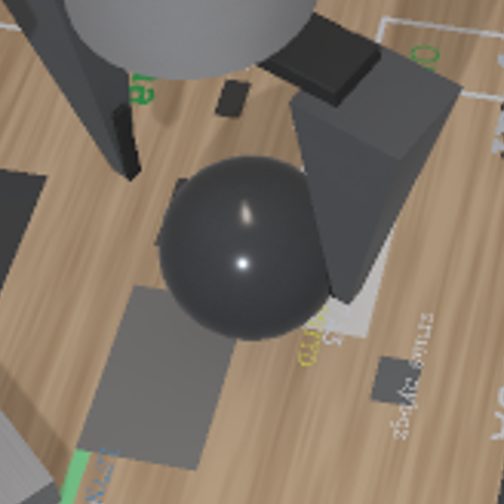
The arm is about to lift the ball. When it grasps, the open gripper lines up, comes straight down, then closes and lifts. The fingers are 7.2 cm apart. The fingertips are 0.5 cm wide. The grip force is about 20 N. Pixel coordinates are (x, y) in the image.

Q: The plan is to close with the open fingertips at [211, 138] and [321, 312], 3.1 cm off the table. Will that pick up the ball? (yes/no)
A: yes
